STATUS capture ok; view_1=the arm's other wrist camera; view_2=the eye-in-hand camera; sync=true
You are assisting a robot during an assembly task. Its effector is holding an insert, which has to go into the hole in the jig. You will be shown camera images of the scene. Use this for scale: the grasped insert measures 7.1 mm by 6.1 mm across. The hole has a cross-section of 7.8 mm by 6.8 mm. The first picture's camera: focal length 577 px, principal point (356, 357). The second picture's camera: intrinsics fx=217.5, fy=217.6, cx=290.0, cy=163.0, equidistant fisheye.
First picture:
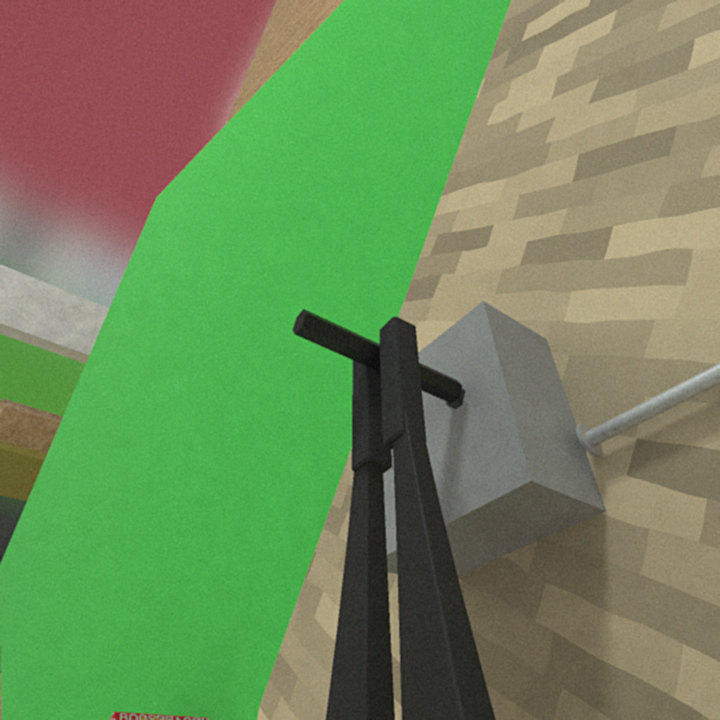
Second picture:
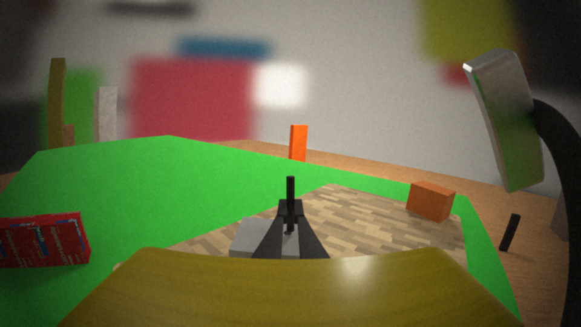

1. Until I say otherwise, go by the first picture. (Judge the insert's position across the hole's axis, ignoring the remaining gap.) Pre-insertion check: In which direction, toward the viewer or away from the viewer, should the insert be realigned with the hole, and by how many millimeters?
Away from the viewer, 2.0 mm
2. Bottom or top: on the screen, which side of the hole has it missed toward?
top
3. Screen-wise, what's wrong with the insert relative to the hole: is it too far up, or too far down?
It's too far up on the screen.
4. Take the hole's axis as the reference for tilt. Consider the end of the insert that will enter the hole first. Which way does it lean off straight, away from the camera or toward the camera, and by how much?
Toward the camera, 5°
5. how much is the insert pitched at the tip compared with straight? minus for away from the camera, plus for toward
+5°
